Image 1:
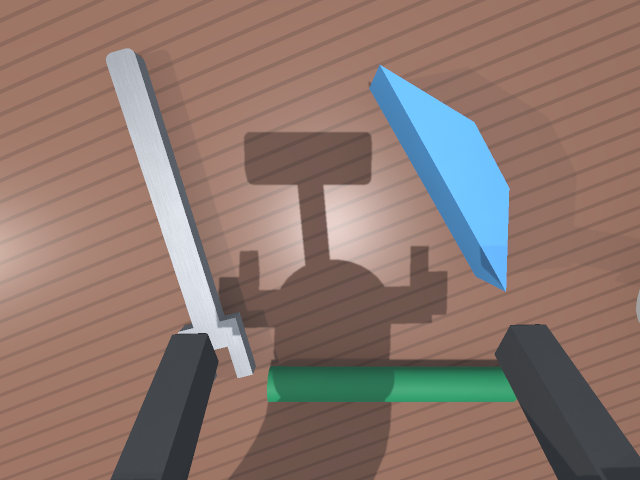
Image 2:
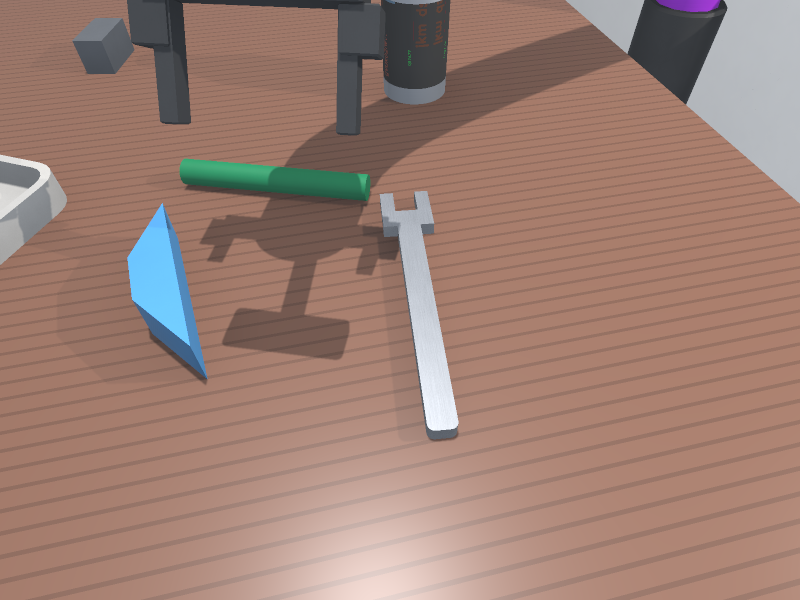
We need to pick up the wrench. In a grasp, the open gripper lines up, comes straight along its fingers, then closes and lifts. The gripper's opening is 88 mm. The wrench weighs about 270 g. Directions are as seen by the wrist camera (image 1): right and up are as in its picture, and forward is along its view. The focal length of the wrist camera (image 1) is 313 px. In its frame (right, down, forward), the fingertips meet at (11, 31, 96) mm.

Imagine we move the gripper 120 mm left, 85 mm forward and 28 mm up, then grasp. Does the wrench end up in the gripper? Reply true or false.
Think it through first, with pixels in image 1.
Open fingertips: (56, 247) and (207, 243)
Their height above the table: 8 mm
Way in: clear.
The fingers overlap it by 6 mm from their tips.
Width at the pads: 16 mm
Once gripped, the pads press on it head-on.
Weight: about 270 g
Center of mass: (183, 241)
The pads can hold that.
Answer: true
